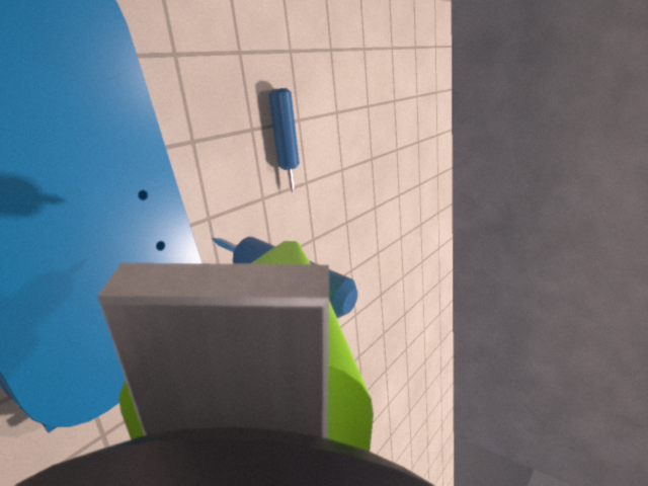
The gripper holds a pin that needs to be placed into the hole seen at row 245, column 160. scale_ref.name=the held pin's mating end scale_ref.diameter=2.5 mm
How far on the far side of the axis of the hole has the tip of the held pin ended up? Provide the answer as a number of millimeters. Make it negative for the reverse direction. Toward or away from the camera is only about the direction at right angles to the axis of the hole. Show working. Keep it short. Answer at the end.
Leading end at (211, 238), hole at (160, 245)
Gap along the axis ≈ 32.4 mm
Pushed straight in, it lands at (153, 226)
Its miss has a component of 11.8 px towards the camera
Scale that way ≈ 2.57 px/mm
Offset = 11.8 / 2.57 = 4.6 mm
Answer: -4.6
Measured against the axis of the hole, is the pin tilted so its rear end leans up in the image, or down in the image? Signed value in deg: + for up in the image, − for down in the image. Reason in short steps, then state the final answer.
Leading end at (211, 238)
50 mm back along its center line: (348, 300)
If it were straight, that would be at (344, 265)
The difference has a component of 33.5 px down in the image
At about 4.17 px/mm, that's 33.5 / 4.17 = 8.0 mm
Its rear end leans asin(8.0 / 50) = 9° that way, so its leading end points up in the image
Answer: -9
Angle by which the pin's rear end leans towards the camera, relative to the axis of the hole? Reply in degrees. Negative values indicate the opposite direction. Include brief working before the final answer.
If it were straight, the pin would be seen about 38° from end-on
It's seen about 46° from end-on
Its rear end leans 46 - 38 = 8° away from the camera, so its leading end points towards the camera
Answer: -8
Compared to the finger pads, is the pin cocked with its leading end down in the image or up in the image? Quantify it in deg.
0°
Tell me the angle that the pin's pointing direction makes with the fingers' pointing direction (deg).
54°
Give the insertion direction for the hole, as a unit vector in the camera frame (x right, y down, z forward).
[-0.78, -0.14, 0.61]
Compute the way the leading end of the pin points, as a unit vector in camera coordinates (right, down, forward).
[-0.80, -0.31, 0.51]
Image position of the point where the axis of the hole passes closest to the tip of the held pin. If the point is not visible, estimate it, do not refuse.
(218, 260)
